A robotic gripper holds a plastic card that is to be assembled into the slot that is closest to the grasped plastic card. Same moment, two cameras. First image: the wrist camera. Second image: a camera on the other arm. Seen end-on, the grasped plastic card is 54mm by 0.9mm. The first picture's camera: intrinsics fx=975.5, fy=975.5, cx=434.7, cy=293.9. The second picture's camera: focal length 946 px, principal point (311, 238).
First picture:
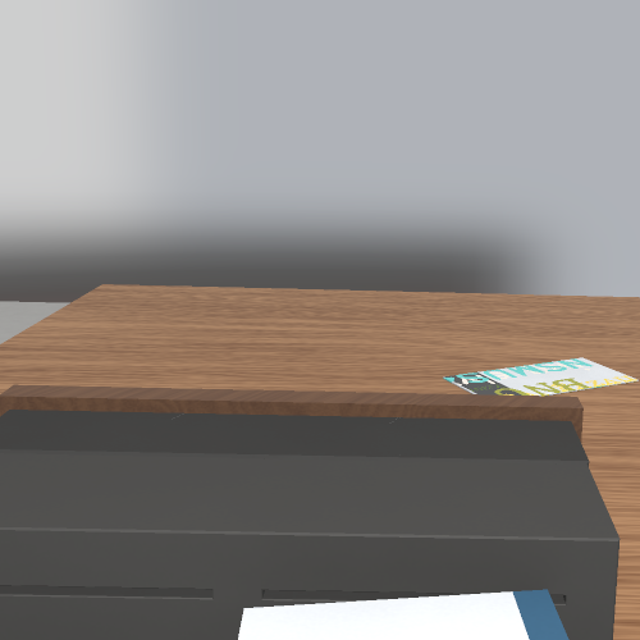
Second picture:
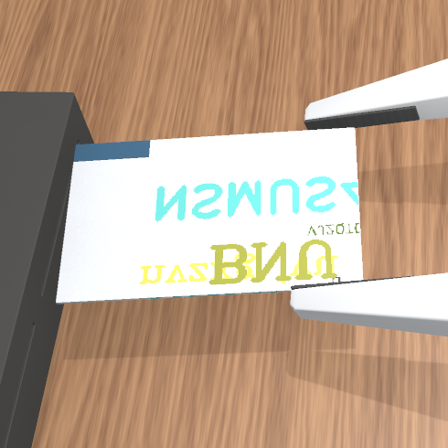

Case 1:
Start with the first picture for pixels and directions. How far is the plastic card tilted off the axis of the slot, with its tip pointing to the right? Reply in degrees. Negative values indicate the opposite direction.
-5
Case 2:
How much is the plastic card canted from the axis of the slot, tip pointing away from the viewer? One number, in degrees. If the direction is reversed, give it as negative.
1
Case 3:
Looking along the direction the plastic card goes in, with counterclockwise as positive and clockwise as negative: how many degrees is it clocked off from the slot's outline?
2°
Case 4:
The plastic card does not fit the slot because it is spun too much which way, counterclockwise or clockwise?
counterclockwise
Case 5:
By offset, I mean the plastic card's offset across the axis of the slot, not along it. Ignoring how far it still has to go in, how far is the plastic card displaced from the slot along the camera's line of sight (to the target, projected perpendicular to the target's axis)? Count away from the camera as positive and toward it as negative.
-1 mm
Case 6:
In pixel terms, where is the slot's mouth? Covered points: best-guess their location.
(414, 597)
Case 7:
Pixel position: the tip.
(397, 600)
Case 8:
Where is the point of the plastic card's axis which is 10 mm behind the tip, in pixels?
(401, 629)
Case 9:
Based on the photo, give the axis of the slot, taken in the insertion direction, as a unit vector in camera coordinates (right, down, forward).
[-0.01, -0.20, 0.98]
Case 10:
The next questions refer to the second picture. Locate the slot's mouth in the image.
(61, 213)
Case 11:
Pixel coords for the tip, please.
(66, 220)
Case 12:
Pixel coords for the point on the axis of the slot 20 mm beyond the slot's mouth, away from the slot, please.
(127, 214)
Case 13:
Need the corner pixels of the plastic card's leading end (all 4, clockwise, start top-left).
(74, 148), (75, 150), (56, 299), (55, 298)
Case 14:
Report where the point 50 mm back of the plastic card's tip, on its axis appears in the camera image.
(235, 210)
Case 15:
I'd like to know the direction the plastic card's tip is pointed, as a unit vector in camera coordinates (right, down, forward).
[-1.00, 0.06, 0.05]
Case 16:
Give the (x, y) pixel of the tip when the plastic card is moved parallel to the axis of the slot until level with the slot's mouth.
(58, 220)
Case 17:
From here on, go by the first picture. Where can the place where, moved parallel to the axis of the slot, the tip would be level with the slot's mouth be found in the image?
(398, 593)
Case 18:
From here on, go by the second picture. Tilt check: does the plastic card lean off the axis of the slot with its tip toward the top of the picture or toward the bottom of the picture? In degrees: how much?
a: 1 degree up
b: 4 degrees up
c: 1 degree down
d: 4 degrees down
d
